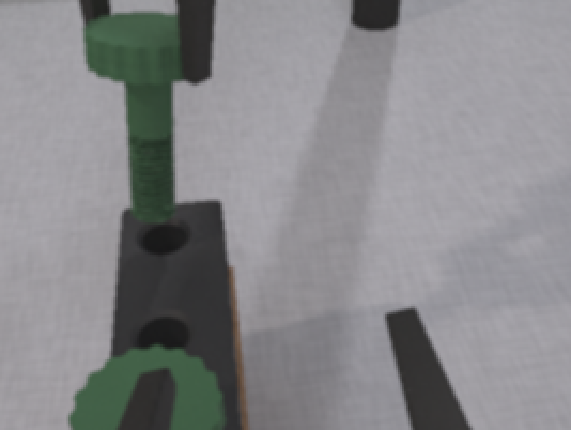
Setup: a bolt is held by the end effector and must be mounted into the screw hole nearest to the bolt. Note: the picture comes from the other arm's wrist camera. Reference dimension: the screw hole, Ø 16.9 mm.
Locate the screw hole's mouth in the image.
(163, 235)

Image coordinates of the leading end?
(153, 212)

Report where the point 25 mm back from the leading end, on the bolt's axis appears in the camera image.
(151, 149)

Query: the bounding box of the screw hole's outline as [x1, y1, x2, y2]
[141, 220, 186, 251]

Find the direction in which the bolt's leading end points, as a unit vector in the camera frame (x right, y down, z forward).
[-0.06, 0.85, 0.52]

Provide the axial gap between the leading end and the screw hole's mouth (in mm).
13.4 mm

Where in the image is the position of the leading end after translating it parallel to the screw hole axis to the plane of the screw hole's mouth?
(158, 239)

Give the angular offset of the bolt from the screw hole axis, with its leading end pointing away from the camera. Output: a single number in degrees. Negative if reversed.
-9

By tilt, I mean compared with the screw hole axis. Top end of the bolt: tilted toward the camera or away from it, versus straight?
Away

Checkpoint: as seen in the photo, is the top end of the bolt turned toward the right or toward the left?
right

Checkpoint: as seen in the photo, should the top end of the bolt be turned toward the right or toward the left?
left

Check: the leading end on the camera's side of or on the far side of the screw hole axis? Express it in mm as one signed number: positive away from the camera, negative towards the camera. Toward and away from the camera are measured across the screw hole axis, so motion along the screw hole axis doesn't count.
-1.5

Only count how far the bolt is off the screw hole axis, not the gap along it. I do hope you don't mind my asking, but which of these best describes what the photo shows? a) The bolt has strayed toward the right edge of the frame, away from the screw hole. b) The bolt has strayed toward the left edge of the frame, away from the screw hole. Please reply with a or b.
b

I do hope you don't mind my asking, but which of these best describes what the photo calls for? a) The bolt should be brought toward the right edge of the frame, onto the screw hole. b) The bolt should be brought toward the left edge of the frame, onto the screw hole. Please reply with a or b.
a
